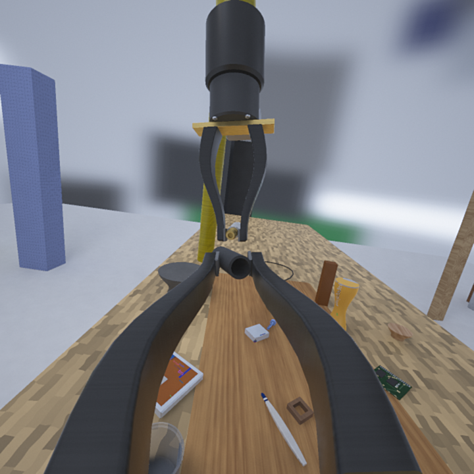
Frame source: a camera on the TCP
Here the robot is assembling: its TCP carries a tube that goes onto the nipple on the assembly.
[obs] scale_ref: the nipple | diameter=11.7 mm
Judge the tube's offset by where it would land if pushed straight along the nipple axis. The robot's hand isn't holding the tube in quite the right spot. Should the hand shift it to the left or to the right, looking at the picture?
It should shift it to the left.
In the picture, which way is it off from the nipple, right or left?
right
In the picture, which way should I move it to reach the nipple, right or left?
left
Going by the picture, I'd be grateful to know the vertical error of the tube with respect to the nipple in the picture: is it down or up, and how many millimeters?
Down, 5.4 mm
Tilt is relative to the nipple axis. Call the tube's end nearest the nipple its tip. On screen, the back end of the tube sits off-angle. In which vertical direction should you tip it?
Down
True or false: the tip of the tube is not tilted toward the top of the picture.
True
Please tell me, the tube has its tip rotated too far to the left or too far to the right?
Too far to the left.
